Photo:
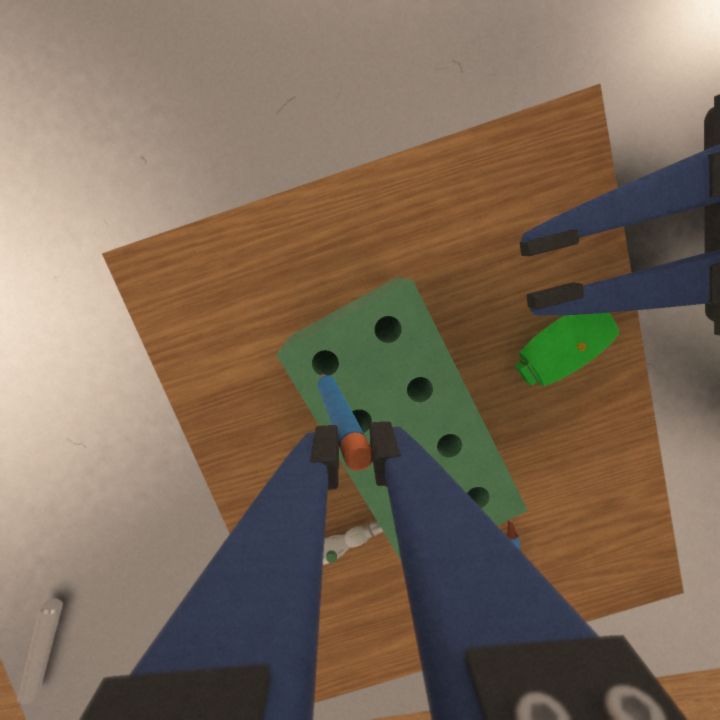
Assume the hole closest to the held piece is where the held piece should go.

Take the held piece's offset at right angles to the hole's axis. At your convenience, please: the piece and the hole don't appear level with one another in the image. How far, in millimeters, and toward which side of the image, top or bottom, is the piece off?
Toward the bottom, 3.8 mm
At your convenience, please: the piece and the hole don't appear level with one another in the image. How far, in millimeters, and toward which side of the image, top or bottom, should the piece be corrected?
Toward the top, 3.8 mm
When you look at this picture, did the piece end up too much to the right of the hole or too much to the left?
left
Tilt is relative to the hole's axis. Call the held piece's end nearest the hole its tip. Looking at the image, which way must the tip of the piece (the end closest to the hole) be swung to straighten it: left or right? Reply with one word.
right
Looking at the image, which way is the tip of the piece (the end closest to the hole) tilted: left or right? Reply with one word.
left
